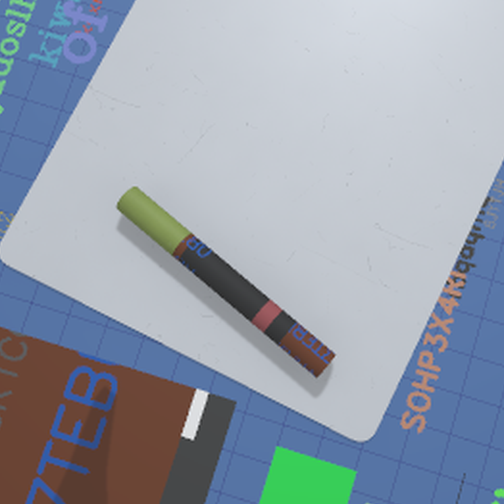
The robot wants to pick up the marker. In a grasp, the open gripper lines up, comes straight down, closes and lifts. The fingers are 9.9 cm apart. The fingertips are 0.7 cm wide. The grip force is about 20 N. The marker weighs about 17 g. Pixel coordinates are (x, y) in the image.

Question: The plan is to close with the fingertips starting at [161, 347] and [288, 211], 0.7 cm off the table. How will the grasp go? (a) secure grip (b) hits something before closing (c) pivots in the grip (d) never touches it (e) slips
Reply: a
